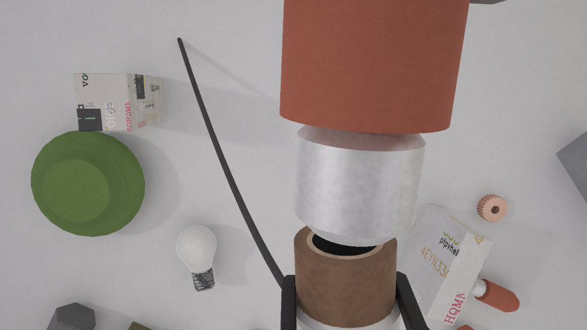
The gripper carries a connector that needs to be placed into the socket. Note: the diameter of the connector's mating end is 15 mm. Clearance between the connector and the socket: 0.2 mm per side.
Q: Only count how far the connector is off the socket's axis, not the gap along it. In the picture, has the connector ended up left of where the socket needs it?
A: No
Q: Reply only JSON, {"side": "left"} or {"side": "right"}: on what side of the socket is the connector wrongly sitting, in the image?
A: {"side": "right"}
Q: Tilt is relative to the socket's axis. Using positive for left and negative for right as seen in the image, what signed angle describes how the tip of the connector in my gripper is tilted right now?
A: 5°
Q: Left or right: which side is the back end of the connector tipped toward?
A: Right
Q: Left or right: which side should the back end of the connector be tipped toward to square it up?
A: Left
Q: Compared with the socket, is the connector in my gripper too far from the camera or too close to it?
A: It's too close to the camera.
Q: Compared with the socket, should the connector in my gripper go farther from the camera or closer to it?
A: It should go farther from the camera.
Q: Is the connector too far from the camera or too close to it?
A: Too close to the camera, by 38.5 mm.
